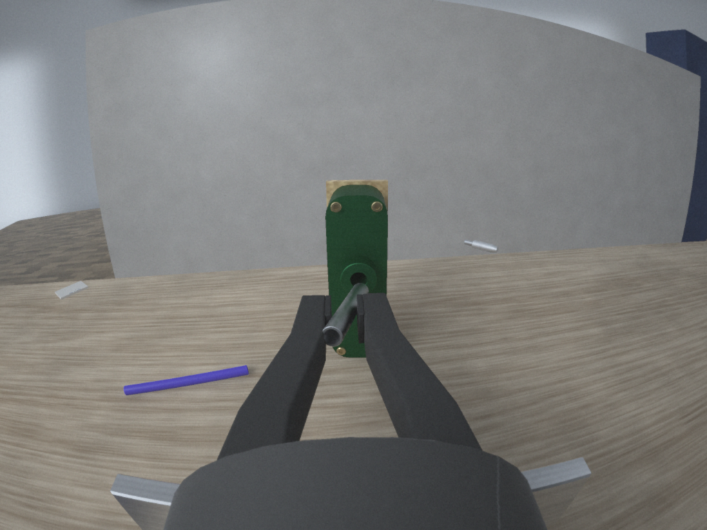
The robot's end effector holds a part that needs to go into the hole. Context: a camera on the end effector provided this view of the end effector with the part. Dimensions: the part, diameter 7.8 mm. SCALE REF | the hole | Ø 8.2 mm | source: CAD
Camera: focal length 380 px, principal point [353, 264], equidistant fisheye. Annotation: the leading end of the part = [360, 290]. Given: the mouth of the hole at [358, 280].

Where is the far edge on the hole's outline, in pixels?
[358, 287]
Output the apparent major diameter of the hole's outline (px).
17 px
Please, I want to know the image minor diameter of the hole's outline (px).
15 px
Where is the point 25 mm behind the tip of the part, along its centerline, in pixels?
[349, 308]
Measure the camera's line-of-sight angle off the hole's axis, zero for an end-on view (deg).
24.5 deg
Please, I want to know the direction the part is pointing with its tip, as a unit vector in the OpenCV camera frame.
[0.20, -0.23, 0.95]
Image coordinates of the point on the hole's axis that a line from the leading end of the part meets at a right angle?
[358, 285]
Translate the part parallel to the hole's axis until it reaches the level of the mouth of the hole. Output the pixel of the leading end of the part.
[360, 285]
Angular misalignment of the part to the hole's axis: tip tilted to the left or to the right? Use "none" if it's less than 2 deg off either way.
right
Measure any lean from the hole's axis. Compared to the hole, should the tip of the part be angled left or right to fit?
Left.
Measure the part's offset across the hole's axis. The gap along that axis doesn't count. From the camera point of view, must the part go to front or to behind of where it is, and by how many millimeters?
To front, 3 mm
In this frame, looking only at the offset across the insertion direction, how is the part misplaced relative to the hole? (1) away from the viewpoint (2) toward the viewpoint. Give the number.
1
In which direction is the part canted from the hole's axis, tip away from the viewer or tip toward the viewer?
away
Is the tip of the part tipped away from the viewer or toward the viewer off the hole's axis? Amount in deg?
away, 8.5 deg
